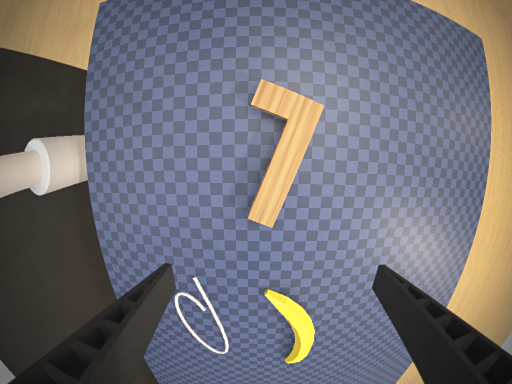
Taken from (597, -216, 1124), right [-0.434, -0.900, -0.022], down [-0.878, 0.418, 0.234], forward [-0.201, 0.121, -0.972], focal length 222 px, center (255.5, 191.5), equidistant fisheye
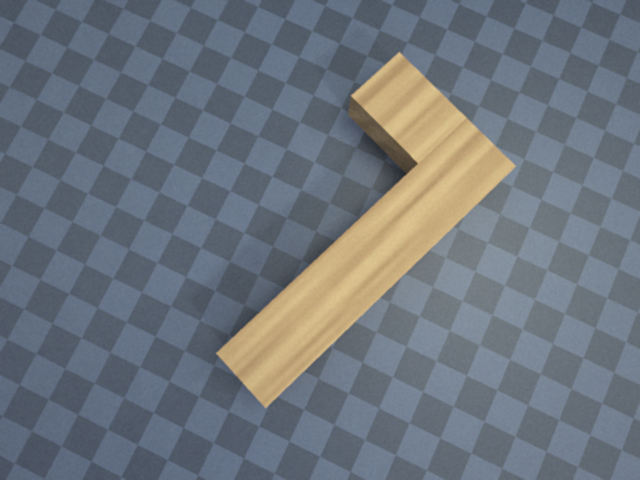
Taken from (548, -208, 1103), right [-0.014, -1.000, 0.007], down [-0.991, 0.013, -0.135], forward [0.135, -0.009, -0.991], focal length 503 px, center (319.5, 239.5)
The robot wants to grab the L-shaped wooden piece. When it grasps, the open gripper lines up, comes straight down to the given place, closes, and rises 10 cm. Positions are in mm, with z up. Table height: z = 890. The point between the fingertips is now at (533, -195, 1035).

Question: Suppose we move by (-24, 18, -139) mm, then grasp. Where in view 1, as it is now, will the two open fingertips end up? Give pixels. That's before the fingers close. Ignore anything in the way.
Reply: (216, 226) and (309, 228)

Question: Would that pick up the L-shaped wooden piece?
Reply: No
